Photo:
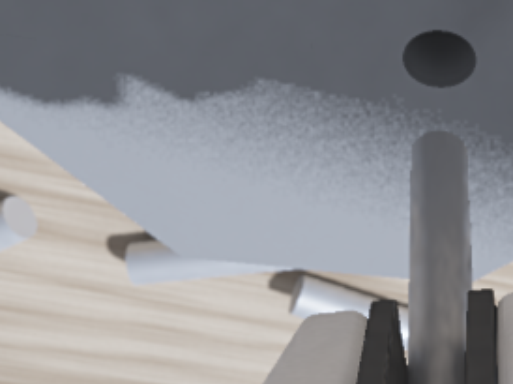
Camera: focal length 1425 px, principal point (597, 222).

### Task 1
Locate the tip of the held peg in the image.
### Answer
(439, 154)

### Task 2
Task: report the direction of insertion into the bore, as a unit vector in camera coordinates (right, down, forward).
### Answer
[-0.04, -0.71, 0.70]

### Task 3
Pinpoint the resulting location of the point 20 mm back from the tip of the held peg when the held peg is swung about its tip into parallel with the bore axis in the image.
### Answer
(431, 303)

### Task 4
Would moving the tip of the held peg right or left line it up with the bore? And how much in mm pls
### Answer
0.5 mm left

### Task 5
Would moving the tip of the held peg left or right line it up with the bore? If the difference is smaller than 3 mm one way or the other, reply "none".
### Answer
none

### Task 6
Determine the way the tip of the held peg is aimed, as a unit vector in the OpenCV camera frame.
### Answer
[-0.10, -0.58, 0.81]

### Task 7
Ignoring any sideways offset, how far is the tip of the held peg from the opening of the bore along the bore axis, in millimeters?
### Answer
11.2 mm

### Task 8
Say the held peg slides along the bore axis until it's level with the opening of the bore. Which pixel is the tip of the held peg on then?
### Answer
(442, 83)

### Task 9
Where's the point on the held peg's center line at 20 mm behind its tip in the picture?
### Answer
(440, 276)

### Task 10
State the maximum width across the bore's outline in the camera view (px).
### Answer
74

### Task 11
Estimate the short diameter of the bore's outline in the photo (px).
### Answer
57

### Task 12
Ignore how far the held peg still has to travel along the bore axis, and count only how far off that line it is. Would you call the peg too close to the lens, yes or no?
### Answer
No

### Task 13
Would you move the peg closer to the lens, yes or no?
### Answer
Yes

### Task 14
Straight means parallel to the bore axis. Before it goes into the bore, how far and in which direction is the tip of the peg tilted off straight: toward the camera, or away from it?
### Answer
10° away from the camera

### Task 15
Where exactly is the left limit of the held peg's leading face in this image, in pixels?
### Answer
(410, 153)

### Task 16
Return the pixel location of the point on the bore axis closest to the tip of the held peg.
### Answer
(435, 130)

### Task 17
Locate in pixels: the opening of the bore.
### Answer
(439, 59)

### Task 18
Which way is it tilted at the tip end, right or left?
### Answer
left

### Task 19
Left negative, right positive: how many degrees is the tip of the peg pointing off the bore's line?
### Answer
-2°

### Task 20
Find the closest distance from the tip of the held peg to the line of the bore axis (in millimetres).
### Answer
3.2
